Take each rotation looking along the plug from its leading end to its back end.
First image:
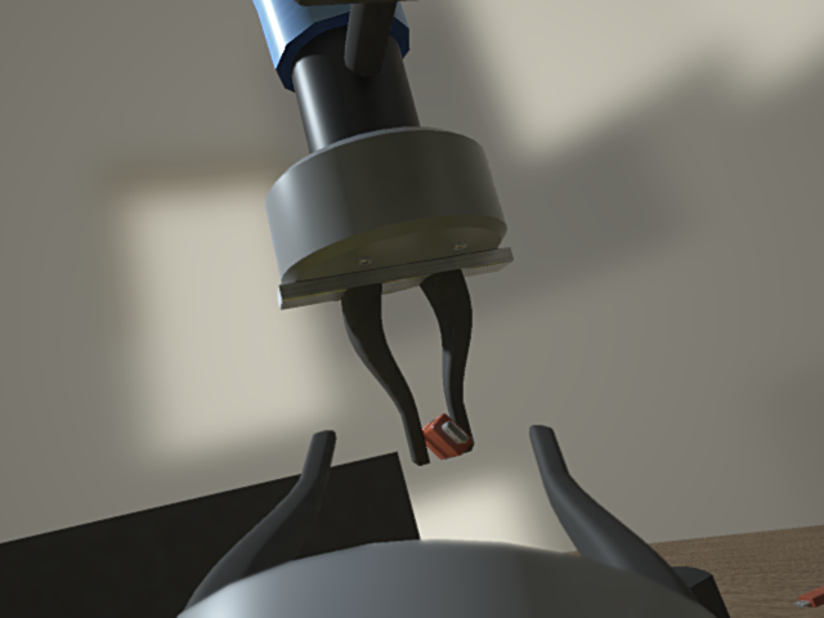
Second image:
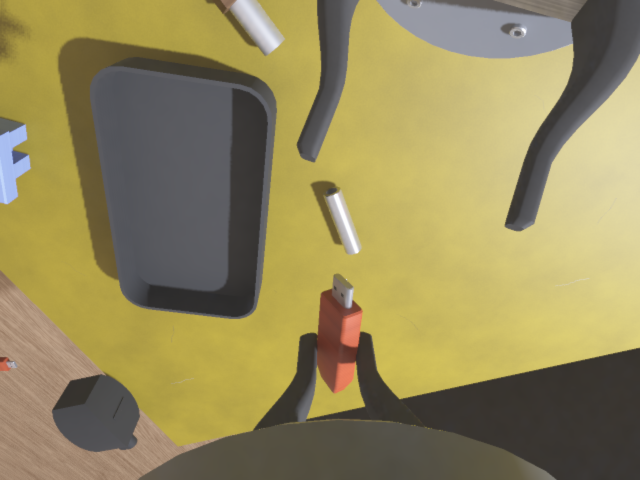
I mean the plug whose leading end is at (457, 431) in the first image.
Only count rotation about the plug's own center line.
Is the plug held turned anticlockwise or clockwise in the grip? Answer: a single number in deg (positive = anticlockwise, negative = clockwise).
31.3
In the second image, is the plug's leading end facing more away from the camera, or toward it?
toward
